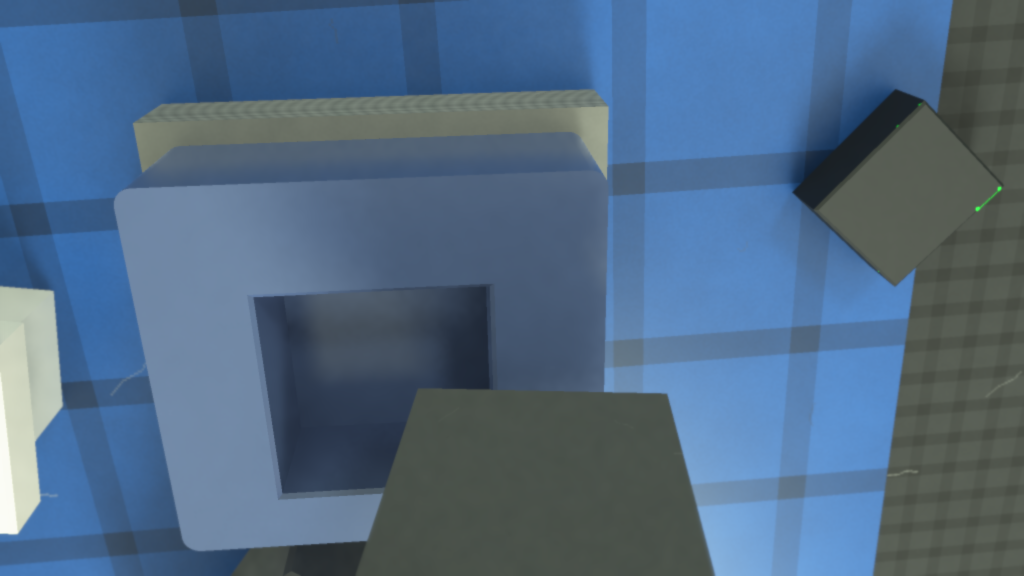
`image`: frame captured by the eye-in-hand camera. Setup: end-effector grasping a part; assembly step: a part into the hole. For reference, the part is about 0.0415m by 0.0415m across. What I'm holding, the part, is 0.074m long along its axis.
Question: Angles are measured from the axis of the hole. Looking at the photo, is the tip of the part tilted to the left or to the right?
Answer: To the right.

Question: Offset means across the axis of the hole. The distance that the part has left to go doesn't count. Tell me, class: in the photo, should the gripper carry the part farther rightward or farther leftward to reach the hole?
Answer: It should carry it farther leftward.

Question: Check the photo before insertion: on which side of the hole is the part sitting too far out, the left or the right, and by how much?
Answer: The right, 28.3 mm

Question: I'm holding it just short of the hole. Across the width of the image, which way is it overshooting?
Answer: To the right.

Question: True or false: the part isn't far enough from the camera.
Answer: False

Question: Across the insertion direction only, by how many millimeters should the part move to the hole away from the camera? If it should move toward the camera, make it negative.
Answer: -11.2 mm

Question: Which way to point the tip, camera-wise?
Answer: Toward the camera.

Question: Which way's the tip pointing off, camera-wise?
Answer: Away from the camera.

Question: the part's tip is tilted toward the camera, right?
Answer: no
